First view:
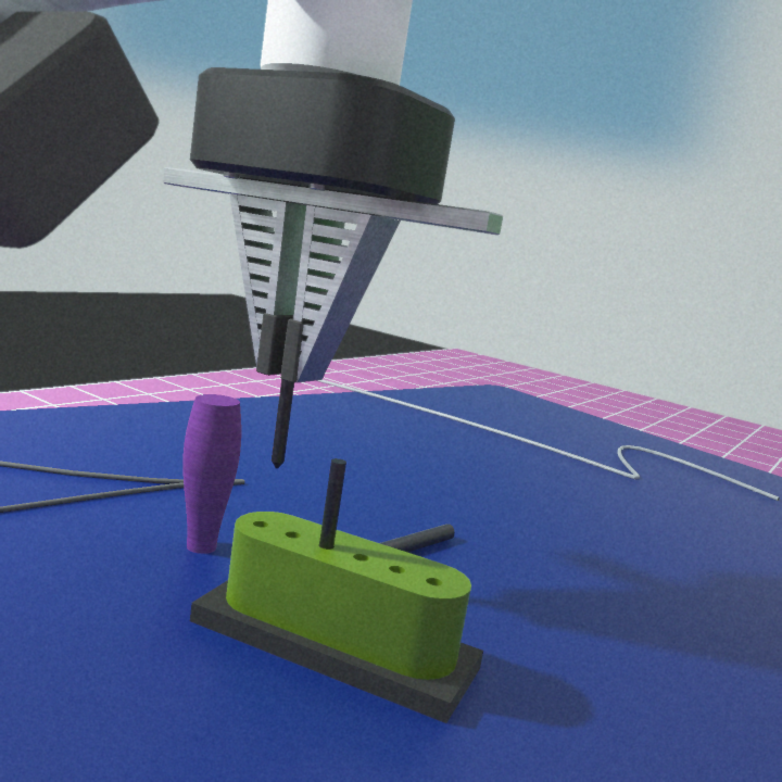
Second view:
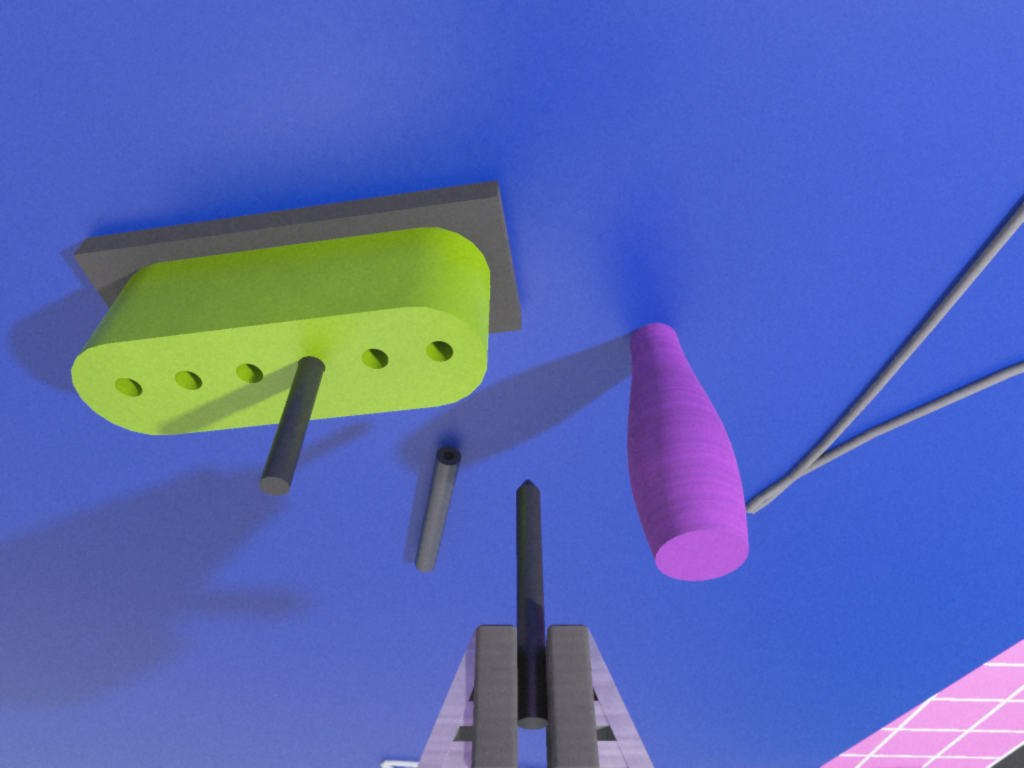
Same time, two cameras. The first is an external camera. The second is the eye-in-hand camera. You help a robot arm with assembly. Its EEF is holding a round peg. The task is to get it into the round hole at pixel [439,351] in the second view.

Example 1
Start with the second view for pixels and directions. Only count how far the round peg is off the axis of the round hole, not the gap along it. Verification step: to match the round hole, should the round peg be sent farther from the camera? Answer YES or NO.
NO
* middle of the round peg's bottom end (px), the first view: (276, 468)
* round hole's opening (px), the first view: (260, 524)
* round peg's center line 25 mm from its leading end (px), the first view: (285, 399)
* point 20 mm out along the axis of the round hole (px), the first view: (268, 464)
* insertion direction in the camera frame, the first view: [-0.15, 0.97, 0.21]
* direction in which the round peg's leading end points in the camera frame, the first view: [-0.15, 0.97, 0.21]
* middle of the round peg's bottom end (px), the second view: (527, 481)
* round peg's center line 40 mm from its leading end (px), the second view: (531, 689)
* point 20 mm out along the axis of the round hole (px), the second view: (429, 435)
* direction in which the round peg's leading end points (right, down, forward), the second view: [0.00, -0.69, 0.73]
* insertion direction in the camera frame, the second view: [0.00, -0.69, 0.73]
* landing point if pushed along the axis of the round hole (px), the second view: (527, 446)
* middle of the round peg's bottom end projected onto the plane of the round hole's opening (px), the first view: (273, 491)
